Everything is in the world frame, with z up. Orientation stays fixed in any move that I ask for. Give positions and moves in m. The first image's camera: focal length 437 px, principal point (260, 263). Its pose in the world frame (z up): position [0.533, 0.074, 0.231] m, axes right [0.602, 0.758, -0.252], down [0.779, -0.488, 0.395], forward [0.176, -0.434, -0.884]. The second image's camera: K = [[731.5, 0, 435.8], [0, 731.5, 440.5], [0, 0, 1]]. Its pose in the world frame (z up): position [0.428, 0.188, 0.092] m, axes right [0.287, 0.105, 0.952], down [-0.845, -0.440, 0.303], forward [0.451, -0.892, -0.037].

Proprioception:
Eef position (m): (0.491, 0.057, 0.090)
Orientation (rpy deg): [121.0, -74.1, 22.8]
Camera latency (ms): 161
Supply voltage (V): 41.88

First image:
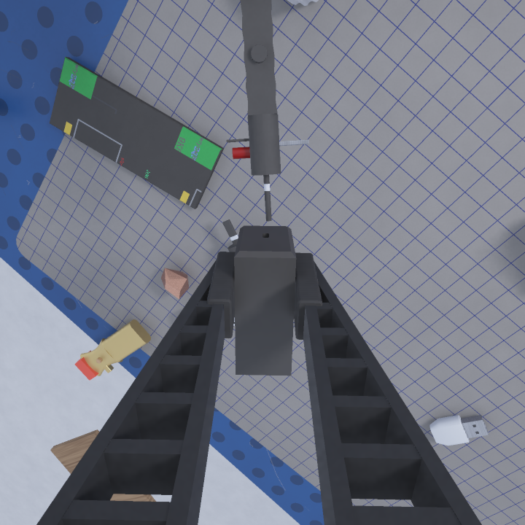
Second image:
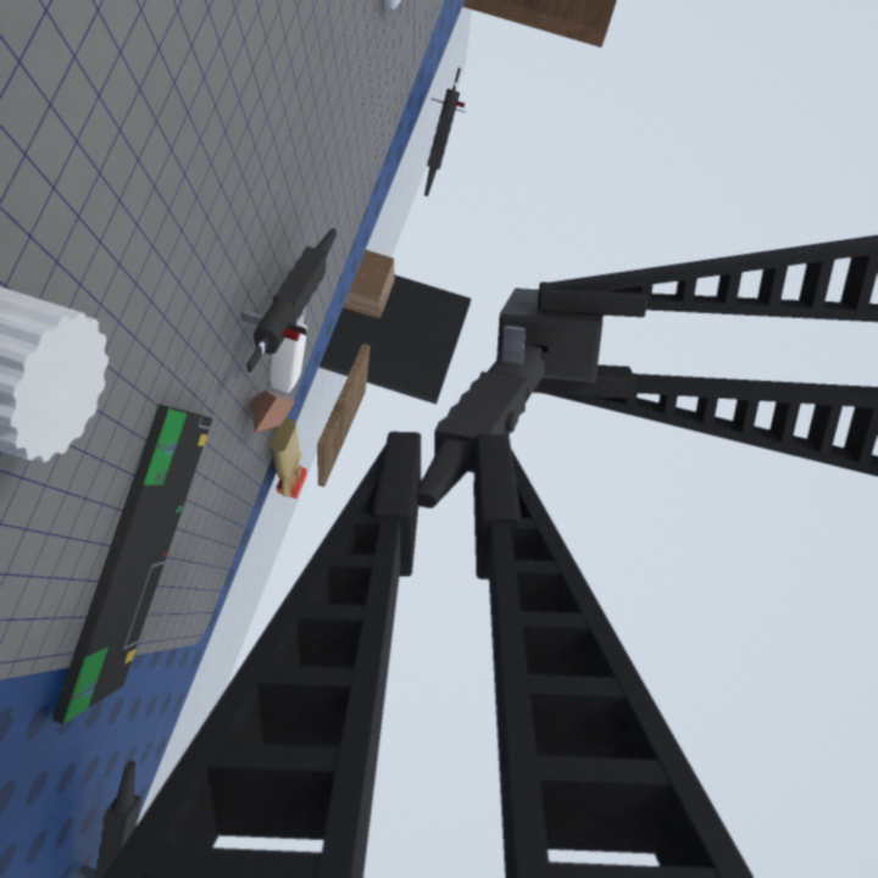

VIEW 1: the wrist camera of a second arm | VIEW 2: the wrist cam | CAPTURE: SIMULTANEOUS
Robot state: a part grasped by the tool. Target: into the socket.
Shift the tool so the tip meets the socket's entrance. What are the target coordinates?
(0.494, 0.054, 0.092)
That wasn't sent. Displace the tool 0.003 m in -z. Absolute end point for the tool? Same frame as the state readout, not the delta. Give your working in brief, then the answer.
Now at (0.491, 0.057, 0.090)
Move by (0.000, 0.000, -0.003)
x: 0.491 + 0.000 = 0.491
y: 0.057 + 0.000 = 0.057
z: 0.090 - 0.003 = 0.087
=> (0.491, 0.057, 0.087)
